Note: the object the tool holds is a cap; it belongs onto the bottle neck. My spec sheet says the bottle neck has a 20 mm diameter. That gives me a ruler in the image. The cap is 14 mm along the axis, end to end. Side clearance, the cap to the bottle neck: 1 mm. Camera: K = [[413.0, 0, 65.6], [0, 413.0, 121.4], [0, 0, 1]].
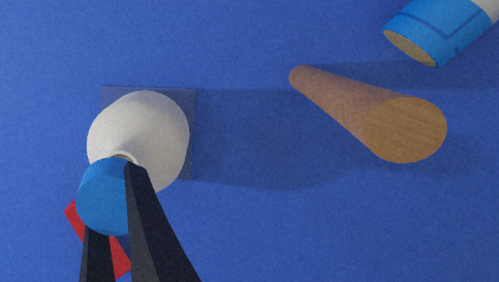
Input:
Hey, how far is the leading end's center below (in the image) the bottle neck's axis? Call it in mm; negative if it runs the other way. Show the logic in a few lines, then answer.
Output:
Leading end at (114, 185), bottle neck at (120, 169)
Gap along the axis ≈ 46.4 mm
Pushed straight on, it lands at (135, 153)
Its miss has a component of 17.0 px up in the image
Scale that way ≈ 1.89 px/mm
Offset = 17.0 / 1.89 = 9.0 mm
=> -9.0
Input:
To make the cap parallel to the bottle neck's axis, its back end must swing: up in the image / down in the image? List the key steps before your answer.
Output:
Leading end at (114, 185)
10 mm back along its center line: (111, 200)
If it were straight, that would be at (108, 195)
The difference has a component of 5.0 px down in the image
At about 2.49 px/mm, that's 5.0 / 2.49 = 2.0 mm
Its back end leans asin(2.0 / 10) = 12° that way, so its leading end points up in the image
=> up
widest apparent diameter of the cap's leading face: 66 px
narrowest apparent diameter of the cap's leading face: 55 px
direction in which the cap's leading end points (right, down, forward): [0.22, -0.40, 0.89]
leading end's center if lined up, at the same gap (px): (96, 204)
